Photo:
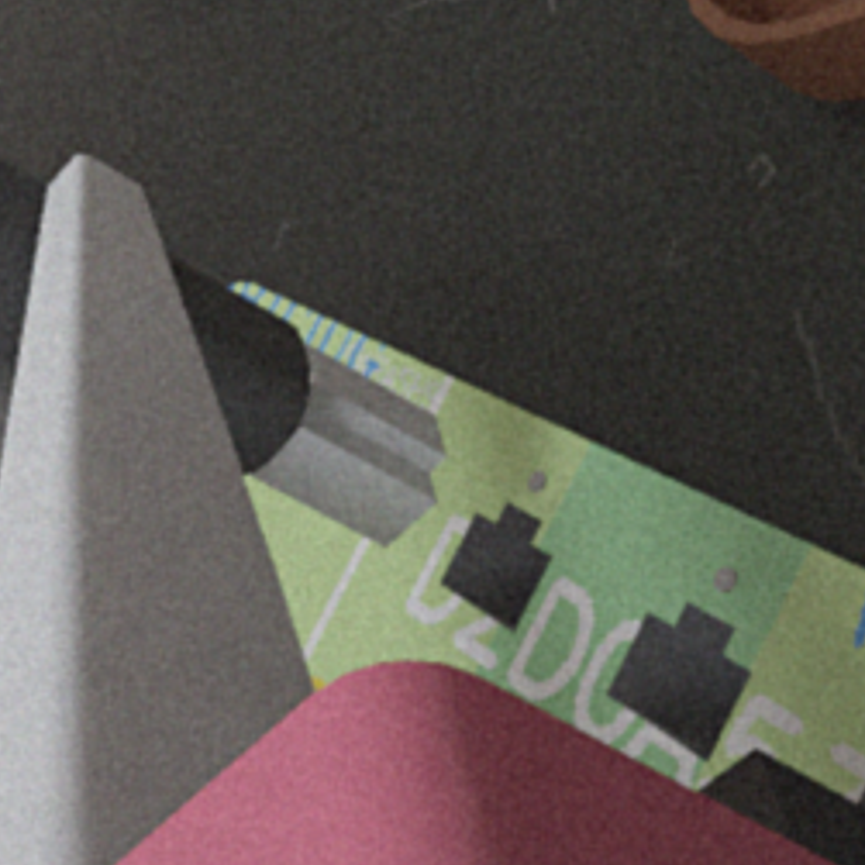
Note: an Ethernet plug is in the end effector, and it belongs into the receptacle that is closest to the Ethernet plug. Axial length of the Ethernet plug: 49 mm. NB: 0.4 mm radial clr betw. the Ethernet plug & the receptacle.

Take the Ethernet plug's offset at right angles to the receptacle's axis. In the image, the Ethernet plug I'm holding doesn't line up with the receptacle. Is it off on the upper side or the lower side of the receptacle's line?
upper

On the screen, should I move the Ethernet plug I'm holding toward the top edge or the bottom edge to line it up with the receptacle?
bottom

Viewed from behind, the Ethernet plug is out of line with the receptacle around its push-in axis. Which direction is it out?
Clockwise
